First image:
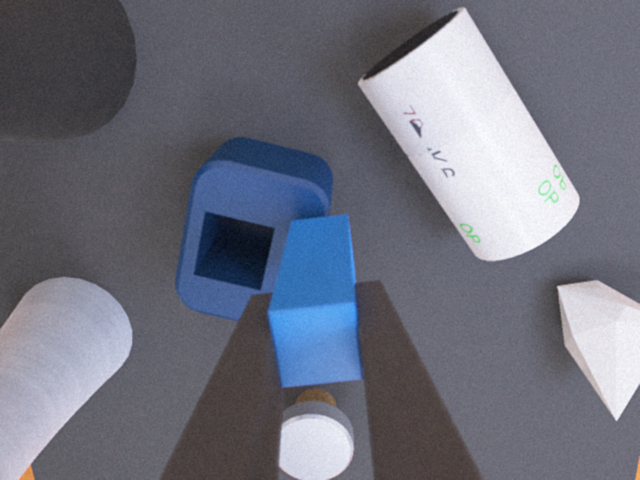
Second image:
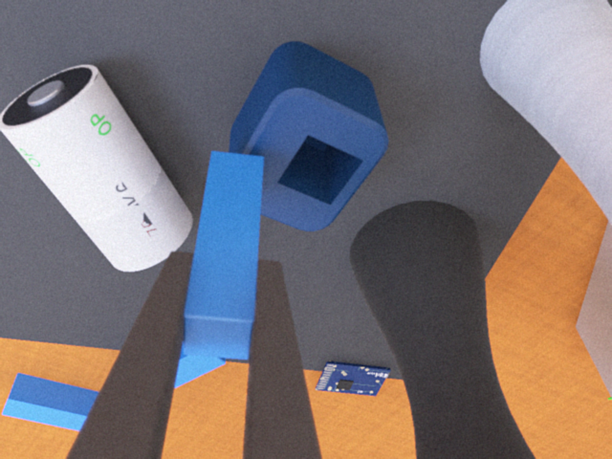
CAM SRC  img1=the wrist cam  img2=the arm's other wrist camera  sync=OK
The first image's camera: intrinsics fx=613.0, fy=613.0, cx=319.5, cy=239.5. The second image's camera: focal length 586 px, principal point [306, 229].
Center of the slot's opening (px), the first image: [233, 251]
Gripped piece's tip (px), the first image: [323, 243]
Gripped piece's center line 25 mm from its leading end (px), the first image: [321, 277]
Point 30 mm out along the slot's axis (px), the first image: [210, 301]
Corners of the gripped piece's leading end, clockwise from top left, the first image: [291, 220], [347, 213], [354, 266], [299, 273]
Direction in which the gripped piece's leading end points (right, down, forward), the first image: [0.02, -0.30, 0.95]
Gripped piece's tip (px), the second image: [236, 173]
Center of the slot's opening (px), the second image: [319, 171]
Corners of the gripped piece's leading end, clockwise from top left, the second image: [211, 150], [263, 155], [258, 194], [209, 189]
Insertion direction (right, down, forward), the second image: [-0.05, -0.66, 0.75]
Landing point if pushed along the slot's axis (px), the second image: [236, 166]
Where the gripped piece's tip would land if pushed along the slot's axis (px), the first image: [323, 239]
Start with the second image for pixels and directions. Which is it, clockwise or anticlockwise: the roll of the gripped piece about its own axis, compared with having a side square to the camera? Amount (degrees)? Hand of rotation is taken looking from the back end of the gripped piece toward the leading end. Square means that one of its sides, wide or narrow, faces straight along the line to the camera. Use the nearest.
1 deg anticlockwise
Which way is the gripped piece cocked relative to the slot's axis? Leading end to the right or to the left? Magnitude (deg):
2 deg right
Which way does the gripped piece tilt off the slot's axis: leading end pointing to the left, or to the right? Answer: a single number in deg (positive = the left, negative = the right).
-2
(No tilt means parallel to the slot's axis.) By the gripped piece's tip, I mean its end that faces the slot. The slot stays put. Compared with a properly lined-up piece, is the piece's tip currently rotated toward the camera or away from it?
The tip is rotated 3° toward the camera.
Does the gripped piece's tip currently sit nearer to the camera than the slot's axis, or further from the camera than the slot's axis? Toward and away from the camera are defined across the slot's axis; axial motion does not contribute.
Nearer
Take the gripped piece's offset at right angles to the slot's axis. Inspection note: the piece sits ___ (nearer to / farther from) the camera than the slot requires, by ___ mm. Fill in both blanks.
Nearer to, 2.6 mm
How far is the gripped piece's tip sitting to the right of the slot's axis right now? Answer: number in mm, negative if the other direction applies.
-24.9
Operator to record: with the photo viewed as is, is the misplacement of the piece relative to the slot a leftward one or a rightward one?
Leftward
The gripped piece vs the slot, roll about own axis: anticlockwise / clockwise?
Anticlockwise
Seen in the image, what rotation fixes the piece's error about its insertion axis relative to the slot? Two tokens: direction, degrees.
clockwise 21
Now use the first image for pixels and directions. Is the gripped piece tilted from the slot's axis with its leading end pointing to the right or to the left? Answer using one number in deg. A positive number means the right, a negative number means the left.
0
